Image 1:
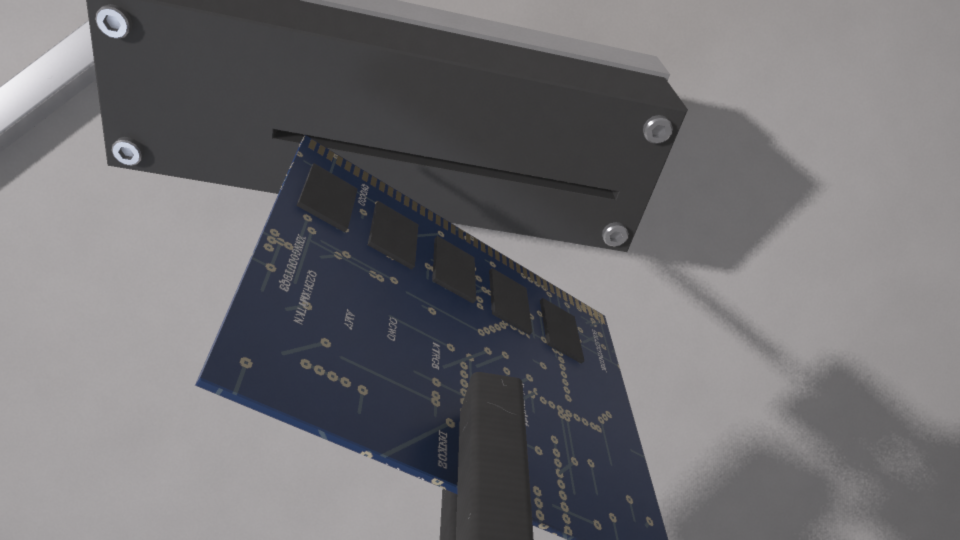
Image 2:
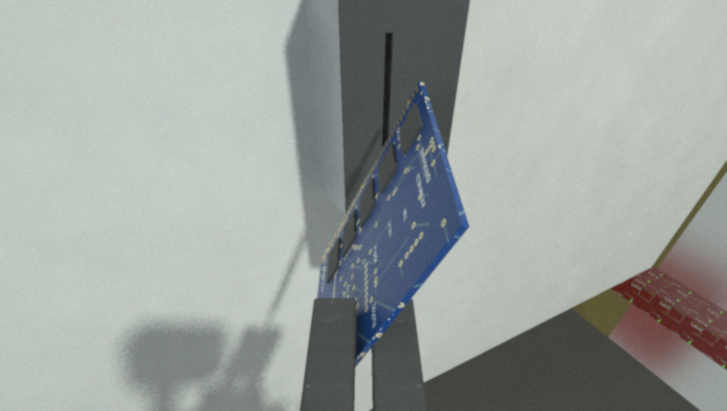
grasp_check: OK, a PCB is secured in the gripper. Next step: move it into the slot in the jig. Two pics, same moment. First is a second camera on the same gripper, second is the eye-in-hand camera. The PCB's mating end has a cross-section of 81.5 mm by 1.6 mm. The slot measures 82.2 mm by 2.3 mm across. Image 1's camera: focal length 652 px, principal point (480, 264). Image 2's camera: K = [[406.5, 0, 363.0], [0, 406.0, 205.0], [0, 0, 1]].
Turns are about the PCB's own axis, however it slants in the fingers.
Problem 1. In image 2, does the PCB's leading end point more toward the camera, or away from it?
away

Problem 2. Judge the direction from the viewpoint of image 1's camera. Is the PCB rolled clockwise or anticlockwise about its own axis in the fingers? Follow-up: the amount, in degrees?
24 deg clockwise
